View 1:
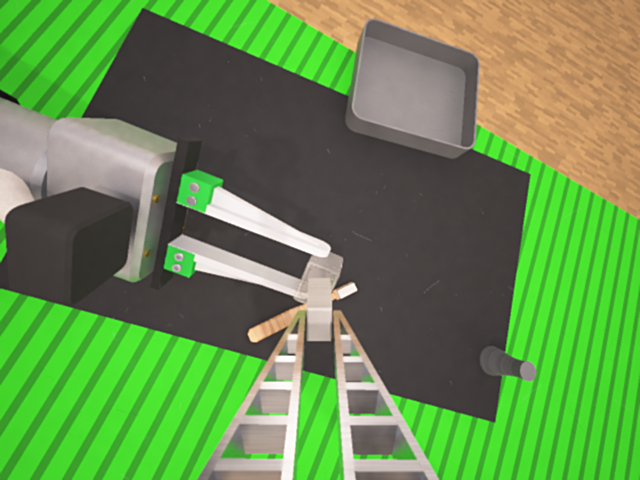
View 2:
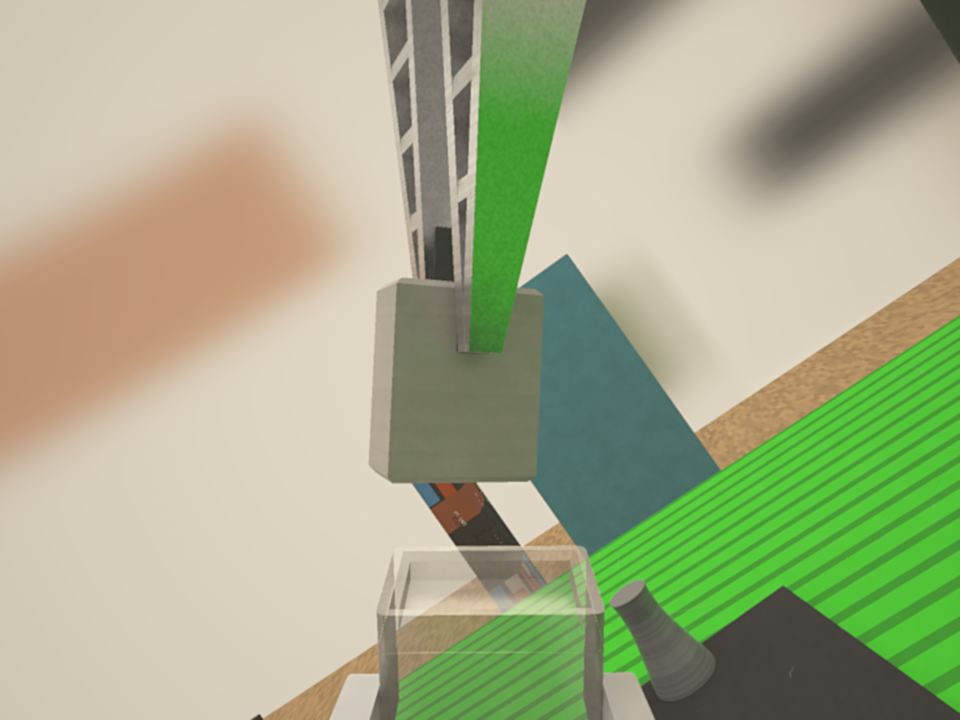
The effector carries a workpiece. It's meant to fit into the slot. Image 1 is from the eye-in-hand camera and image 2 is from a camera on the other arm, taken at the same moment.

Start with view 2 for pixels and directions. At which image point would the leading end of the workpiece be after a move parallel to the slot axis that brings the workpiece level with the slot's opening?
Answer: [452, 568]

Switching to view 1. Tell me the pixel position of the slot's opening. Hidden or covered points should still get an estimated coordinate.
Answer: [315, 286]

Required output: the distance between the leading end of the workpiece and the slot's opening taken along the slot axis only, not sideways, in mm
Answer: 12.9

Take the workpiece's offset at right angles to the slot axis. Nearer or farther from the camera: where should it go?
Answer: farther

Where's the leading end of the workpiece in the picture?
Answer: [319, 292]

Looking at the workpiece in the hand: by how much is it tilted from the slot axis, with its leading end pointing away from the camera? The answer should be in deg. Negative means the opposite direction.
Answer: -4

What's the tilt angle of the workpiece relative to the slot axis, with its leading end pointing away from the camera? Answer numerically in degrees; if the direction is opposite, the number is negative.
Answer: -4

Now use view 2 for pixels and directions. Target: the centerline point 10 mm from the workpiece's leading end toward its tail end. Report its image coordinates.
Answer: [453, 401]

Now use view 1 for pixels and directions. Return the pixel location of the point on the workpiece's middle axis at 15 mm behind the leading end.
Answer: [319, 311]

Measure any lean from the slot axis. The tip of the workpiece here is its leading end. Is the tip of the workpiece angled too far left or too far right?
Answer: Too far left

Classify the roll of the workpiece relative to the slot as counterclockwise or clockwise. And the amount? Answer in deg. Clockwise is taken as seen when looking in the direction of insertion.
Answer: 21° counterclockwise

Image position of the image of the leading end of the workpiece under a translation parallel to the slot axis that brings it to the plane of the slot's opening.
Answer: [323, 281]

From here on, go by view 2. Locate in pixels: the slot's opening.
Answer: [490, 577]

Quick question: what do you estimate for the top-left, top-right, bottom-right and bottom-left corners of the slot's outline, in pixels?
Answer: [410, 554], [569, 553], [582, 603], [398, 604]

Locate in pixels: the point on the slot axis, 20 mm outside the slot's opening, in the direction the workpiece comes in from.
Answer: [488, 430]

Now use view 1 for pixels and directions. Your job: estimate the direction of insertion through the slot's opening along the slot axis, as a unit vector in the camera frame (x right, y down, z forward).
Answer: [0.16, -0.33, 0.93]

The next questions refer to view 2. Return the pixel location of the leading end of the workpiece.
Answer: [450, 477]

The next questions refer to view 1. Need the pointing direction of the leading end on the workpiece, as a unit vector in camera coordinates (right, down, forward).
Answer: [0.00, -0.44, 0.90]

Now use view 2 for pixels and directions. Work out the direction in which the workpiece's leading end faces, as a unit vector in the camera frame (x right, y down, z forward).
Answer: [-0.04, 1.00, -0.02]

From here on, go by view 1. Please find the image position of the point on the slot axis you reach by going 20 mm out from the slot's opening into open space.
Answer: [309, 305]
